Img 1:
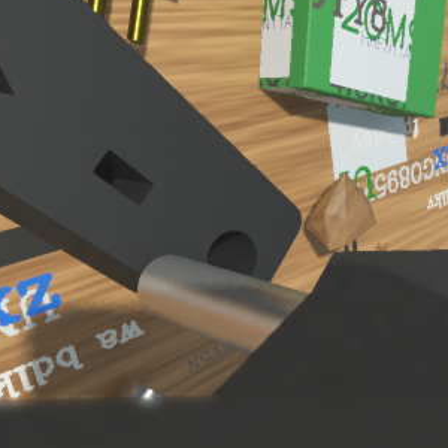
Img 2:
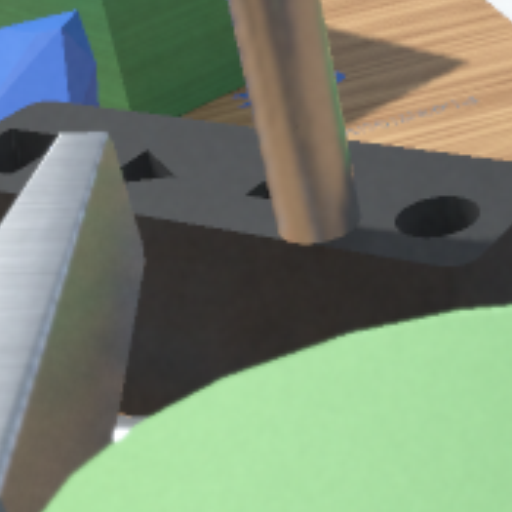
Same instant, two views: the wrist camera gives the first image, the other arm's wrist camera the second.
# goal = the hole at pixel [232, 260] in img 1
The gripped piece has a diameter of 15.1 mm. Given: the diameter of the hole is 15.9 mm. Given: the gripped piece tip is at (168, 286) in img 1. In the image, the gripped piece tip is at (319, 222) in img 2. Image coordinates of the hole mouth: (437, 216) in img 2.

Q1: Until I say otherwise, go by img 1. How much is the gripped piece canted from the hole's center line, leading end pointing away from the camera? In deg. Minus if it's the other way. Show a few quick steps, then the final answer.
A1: If it were straight, the gripped piece would be seen about 33° from end-on
It's seen about 33° from end-on
Its rear end leans 33 - 33 = 0°
=> 0

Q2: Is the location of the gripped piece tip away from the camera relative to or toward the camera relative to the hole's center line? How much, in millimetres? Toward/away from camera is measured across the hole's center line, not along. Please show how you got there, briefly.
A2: Img 1: leading end at (168, 286), hole at (232, 260)
Img 2: leading end at (319, 222), hole at (437, 216)
Let g be the gap along the axis, d the offset away from img 1's camera, and s the offset downward in img 1
s ≈ 10.9 mm
In img 1 it looks -12.3 mm out along the axis: 0.61 g + 0.79 d - 0.04 s = -12.3
In img 2 it looks 2.2 mm out along the axis: 0.89 g - 0.16 d - 0.44 s = 2.2
Solving: g = 4.5 mm, d = -18.5 mm
=> 18.5 mm toward

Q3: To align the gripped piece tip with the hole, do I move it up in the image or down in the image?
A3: Up

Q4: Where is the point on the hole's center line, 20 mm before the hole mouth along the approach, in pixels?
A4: (282, 273)

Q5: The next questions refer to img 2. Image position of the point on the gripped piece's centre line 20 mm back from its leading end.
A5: (299, 122)

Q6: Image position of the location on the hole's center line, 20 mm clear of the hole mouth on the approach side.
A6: (421, 118)

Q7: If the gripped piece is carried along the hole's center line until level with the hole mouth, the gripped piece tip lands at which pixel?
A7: (323, 245)

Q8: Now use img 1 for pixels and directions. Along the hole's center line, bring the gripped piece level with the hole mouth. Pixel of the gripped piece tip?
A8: (158, 282)
